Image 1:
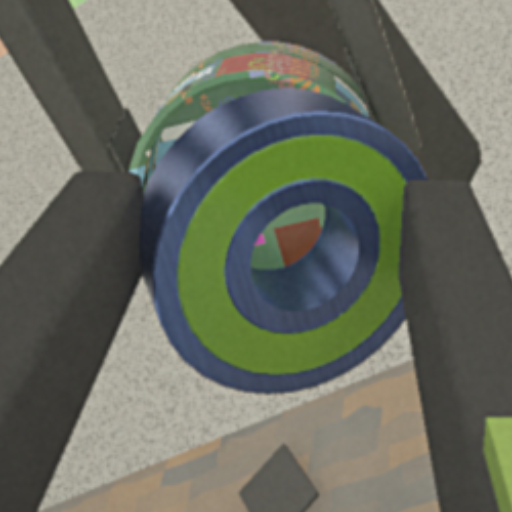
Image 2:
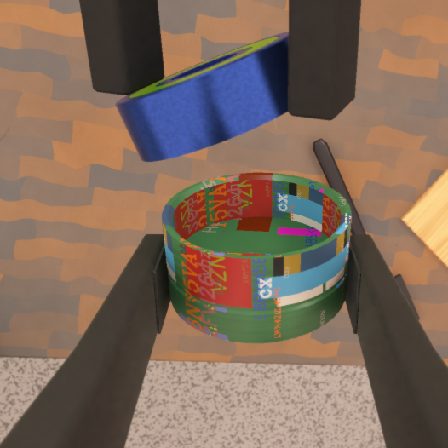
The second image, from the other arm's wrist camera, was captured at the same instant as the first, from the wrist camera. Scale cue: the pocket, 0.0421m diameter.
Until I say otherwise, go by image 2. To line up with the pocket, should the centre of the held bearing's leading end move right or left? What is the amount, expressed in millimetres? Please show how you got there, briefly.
Leading end at x=226, y=122, pocket at x=257, y=209
Gap along the axis ≈ 23.9 mm
Pushed straight in, it lands at x=230, y=217
Its miss has a component of 26.7 px left
Scale that way ≈ 4.07 px/mm
Offset = 26.7 / 4.07 = 6.6 mm
Answer: 6.6 mm right
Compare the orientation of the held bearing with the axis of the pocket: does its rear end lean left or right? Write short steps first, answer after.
Leading end at x=226, y=122
10 mm back along its center line: x=208, y=79
If it were straight, that would be at x=224, y=77
The difference has a component of 15.8 px left
At about 4.65 px/mm, that's 15.8 / 4.65 = 3.4 mm
Its rear end leans asin(3.4 / 10) = 20° that way, so its leading end points right
Answer: left
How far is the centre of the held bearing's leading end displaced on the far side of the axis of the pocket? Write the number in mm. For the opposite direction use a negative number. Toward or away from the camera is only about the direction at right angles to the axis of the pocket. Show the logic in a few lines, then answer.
Image 2: leading end at x=226, y=122, pocket at x=257, y=209
Image 1: leading end at x=276, y=221, pocket at x=259, y=196
Let g be the gap along the axis, d the offset away from image 2's camera, and s the offset to the right in image 2
s ≈ -6.6 mm
In image 2 it looks 19.6 mm out along the axis: 0.89 g + 0.45 d + 0.01 s = 19.6
In image 1 it looks 3.1 mm across the axis (right is positive): 0.57 d - 0.82 s = 3.1
Solving: g = 24.1 mm, d = -4.1 mm
Answer: -4.1
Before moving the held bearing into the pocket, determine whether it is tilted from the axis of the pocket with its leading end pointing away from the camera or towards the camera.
towards
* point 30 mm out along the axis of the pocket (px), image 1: x=243, y=279
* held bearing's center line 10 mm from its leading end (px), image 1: x=298, y=249
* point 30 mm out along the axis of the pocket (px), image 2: x=254, y=90
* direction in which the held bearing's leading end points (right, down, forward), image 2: [0.35, 0.86, 0.36]
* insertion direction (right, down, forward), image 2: [0.00, 0.87, 0.50]
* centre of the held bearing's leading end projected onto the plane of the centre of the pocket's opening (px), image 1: x=284, y=163
